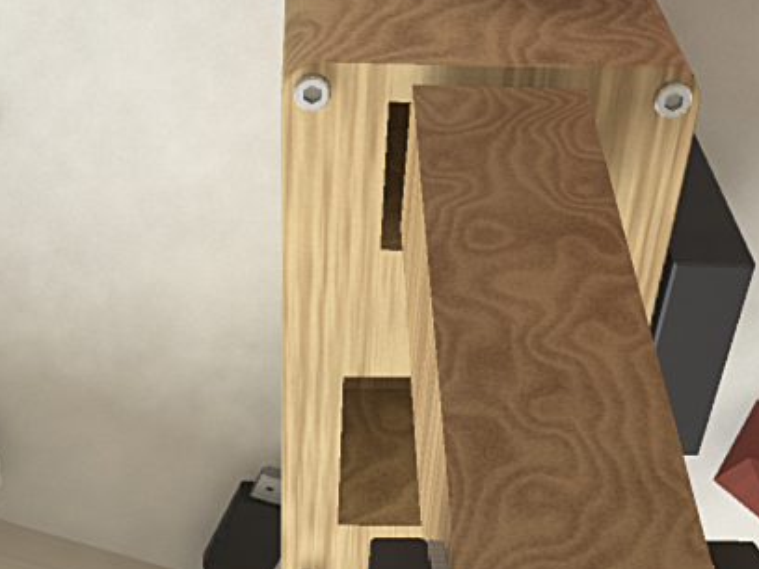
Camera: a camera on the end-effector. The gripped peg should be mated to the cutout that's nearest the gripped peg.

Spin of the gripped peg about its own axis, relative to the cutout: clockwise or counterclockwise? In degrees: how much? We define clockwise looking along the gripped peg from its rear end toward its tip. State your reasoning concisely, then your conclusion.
Across its tip, its midline runs from (406, 158) to (572, 162)
Matched to the cutout, that would run from (406, 158) to (572, 162)
So it's rolled about 0°
Answer: 0°
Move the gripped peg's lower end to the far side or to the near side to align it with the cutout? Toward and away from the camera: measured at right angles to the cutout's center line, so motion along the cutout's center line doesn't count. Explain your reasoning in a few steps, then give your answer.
Tip at (489, 160), cutout at (468, 180)
Gap along the axis ≈ 2.7 mm
Pushed straight in, it lands at (488, 153)
Its miss has a component of 22.2 px to the near side
Scale that way ≈ 4.77 px/mm
Offset = 22.2 / 4.77 = 4.7 mm
Answer: Far side
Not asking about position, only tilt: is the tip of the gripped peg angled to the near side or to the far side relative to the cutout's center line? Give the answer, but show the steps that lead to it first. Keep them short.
If it were straight, the gripped peg would be seen about 30° from end-on
It's seen about 35° from end-on
Its rear end leans 35 - 30 = 5° to the far side, so its tip points to the near side
Answer: Near side
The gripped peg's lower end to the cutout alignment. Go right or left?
Left
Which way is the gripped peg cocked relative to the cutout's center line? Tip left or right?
Right
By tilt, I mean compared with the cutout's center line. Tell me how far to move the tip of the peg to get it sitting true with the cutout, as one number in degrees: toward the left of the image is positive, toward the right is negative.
2°
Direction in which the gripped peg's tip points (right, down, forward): [-0.01, -0.71, 0.70]
